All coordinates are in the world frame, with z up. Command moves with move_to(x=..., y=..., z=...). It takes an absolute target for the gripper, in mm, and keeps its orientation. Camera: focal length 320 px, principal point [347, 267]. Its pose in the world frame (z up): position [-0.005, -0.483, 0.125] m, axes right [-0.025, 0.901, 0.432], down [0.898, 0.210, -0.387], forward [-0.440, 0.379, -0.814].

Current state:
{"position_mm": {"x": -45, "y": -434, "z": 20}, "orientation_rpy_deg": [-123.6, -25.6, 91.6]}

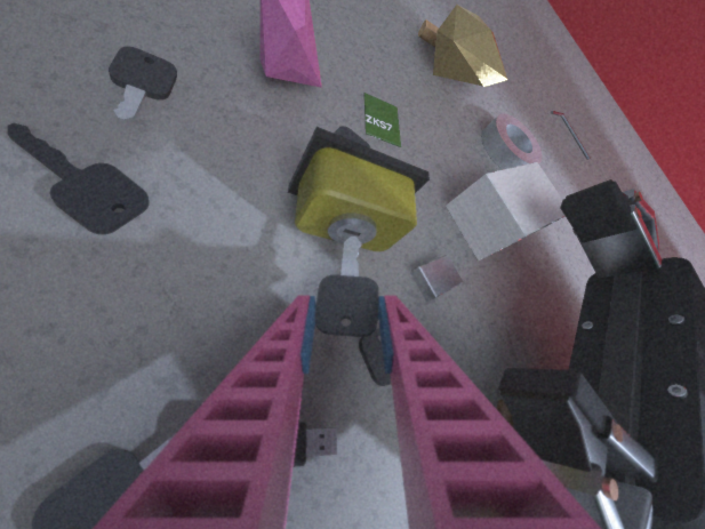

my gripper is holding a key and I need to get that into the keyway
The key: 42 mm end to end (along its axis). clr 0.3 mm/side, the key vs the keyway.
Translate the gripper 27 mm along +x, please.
move_to(x=-18, y=-434, z=20)

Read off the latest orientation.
[-123.6, -25.6, 91.6]

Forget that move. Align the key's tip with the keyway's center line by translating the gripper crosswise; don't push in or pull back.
move_to(x=-45, y=-434, z=19)
